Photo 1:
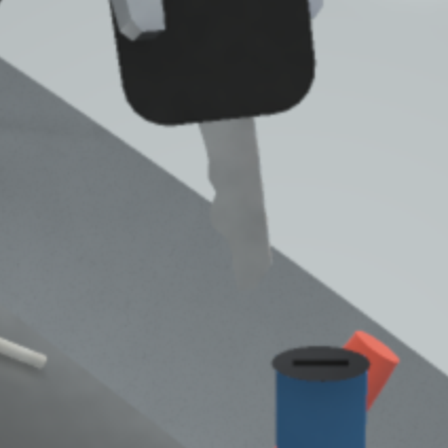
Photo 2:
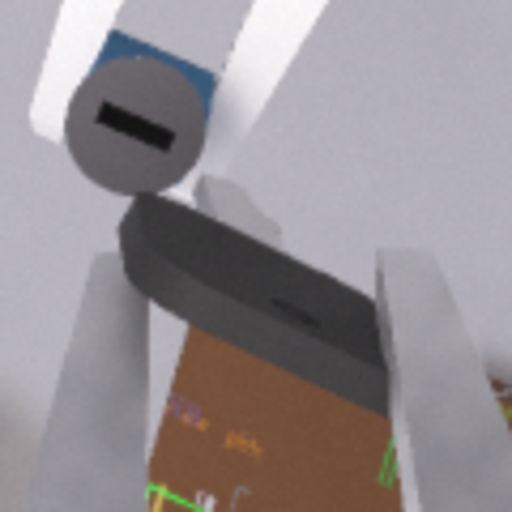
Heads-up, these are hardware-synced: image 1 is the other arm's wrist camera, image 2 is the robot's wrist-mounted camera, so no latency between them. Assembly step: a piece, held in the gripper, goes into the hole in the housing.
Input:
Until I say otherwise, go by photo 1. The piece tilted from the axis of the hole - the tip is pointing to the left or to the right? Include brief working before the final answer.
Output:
Tip at [246, 287]
30 mm back along its center line: [216, 58]
If it were straight, that would be at [244, 56]
The difference has a component of 27.7 px to the left
At about 8.19 px/mm, that's 27.7 / 8.19 = 3.4 mm
Its tail end leans asin(3.4 / 30) = 7° that way, so its tip points to the right
Final answer: Right
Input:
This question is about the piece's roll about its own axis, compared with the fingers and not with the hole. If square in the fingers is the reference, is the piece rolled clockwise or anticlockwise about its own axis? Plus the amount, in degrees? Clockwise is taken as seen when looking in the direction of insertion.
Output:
Clockwise, 28°
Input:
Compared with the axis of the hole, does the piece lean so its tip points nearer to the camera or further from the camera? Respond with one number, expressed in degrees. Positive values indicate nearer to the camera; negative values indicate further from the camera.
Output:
-1
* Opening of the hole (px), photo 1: [321, 363]
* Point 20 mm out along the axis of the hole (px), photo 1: [323, 216]
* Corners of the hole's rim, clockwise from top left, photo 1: [292, 360], [348, 360], [349, 366], [293, 366]
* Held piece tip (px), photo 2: [229, 193]
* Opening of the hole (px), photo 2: [135, 126]
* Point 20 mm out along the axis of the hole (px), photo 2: [121, 170]
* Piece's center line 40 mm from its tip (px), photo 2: [283, 325]
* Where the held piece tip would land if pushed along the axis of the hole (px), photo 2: [232, 169]
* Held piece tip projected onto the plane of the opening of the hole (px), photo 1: [247, 363]
